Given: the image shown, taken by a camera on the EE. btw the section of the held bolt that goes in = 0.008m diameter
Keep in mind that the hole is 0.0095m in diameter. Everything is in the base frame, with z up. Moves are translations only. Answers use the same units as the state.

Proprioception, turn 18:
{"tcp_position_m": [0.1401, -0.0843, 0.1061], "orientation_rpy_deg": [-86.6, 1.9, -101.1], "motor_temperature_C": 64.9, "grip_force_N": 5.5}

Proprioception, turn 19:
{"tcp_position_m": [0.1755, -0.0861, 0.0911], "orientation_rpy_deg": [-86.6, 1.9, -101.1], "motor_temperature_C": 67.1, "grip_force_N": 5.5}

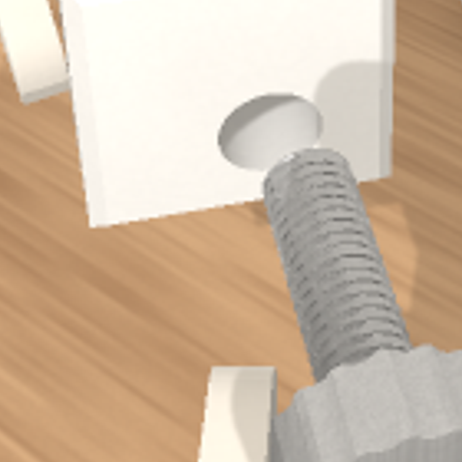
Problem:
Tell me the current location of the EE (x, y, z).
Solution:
[0.1755, -0.0861, 0.0911]

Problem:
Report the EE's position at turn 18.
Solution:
[0.1401, -0.0843, 0.1061]

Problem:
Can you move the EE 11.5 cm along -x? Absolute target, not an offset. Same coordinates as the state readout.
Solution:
[0.0605, -0.0861, 0.0911]
